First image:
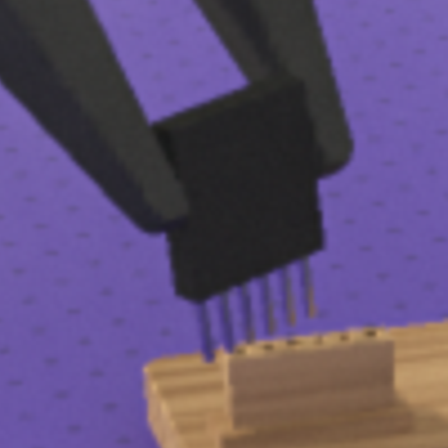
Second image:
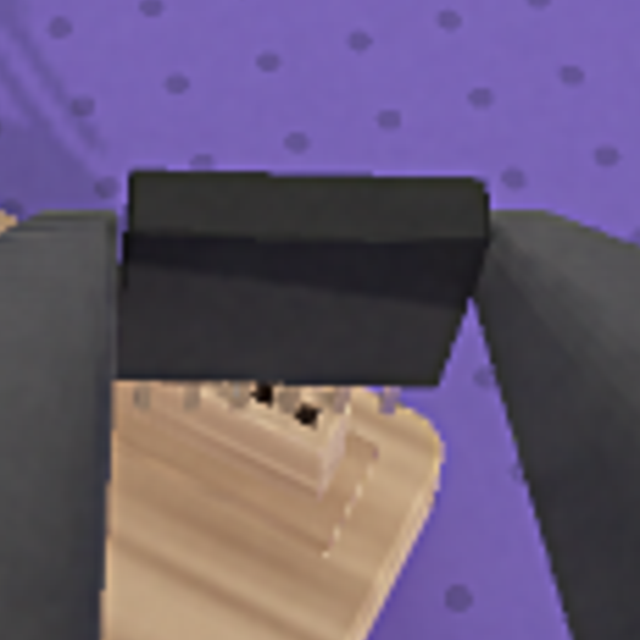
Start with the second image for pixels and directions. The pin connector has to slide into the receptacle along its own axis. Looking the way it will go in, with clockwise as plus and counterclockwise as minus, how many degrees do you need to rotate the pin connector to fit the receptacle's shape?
+28°
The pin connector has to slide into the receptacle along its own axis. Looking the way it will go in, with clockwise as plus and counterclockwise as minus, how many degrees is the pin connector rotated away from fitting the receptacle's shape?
-28°
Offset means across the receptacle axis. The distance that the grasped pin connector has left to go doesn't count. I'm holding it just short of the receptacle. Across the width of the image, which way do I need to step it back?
To the left.
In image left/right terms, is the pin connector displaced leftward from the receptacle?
No
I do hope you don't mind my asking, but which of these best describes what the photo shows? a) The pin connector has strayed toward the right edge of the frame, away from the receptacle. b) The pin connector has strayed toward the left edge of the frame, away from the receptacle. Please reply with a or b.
a
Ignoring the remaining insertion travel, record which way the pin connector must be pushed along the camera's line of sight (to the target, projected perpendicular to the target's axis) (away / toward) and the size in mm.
Away, 3.6 mm
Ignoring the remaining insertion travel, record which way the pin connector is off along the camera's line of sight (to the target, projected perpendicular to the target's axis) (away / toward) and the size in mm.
Toward, 3.6 mm
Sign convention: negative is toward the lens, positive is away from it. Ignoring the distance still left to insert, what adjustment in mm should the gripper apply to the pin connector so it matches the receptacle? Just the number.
3.6
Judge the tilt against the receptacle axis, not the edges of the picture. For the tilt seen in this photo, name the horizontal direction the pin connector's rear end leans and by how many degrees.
Right, 3°
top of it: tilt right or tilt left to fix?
left
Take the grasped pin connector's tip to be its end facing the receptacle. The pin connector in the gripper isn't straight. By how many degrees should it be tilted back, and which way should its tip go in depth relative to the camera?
2°, tip toward the camera
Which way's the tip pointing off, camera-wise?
Away from the camera.
